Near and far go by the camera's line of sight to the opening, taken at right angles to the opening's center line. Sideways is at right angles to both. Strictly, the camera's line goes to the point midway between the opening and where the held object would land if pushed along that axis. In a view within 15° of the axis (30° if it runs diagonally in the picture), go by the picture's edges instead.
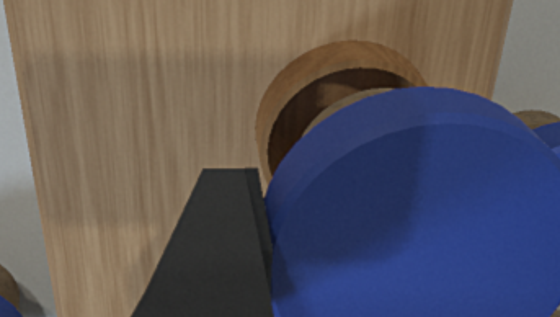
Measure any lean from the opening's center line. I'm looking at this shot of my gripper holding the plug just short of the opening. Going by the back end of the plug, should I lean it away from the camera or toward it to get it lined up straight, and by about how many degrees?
Away from the camera, 4.8°
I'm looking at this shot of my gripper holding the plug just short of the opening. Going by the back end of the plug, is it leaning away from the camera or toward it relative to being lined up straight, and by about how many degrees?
Toward the camera, 4.8°
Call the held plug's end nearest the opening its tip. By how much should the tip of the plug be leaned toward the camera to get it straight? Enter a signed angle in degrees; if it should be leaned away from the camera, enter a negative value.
4.8°
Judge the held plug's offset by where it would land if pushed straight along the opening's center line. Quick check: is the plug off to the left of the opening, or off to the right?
It's off to the right.
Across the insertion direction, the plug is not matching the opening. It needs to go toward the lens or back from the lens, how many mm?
Back from the lens, 2 mm.
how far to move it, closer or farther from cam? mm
farther, 2 mm
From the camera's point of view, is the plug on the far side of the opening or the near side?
The near side
